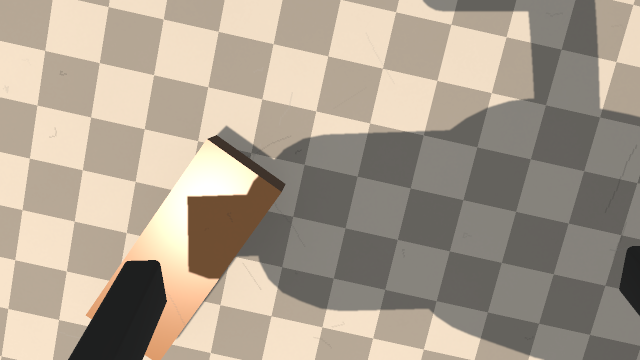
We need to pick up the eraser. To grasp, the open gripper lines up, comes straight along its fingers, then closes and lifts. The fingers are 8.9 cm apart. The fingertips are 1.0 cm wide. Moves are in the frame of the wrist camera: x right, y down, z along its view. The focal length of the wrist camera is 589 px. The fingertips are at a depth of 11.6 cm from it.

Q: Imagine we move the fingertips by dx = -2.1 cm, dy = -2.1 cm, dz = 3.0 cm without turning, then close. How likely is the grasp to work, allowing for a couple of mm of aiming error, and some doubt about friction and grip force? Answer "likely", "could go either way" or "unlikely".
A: unlikely

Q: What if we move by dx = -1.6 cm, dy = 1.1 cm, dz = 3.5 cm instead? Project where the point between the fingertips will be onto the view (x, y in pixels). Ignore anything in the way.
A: (310, 294)
